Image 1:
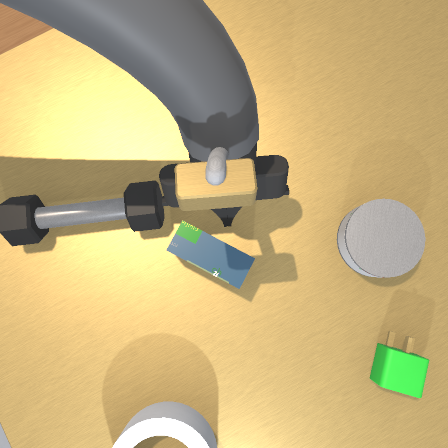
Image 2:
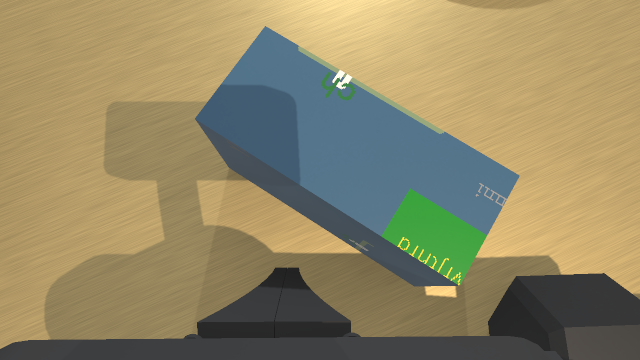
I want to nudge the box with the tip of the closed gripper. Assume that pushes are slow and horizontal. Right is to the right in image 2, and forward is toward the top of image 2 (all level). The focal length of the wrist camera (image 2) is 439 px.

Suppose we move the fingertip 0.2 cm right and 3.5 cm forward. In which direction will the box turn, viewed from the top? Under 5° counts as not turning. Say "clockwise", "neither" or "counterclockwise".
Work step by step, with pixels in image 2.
The push goes from (287, 272) to (295, 174).
In image 2, it goes mostly up.
The center of mass is at (348, 171). Projected to the push's height, it's at (345, 179).
The push's line passes left of the center of mass.
Pushing up, left of the center of mass, turns it clockwise.
Answer: clockwise
